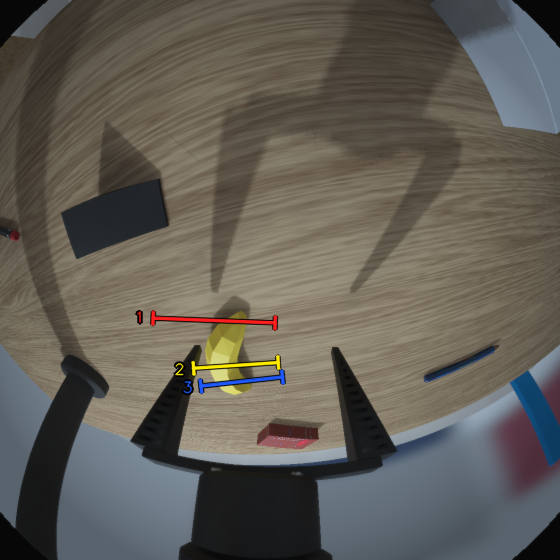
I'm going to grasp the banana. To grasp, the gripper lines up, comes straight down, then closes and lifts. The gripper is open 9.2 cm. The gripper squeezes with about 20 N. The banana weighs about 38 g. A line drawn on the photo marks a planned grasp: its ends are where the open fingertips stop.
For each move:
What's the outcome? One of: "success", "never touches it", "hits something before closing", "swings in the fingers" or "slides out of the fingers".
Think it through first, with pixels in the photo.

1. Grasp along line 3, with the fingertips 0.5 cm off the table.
Open fingertips: (200, 386) and (282, 377)
Way in: clear.
The fingers overlap it by 1.4 cm from their tips.
Width at the pads: 2.2 cm
Once gripped, the pads press on it about 10° from head-on.
Weight: about 38 g
Center of mass: (227, 363), 4.1 cm horizontally from the middle of where it's gripped
The pads can hold that.
Answer: success
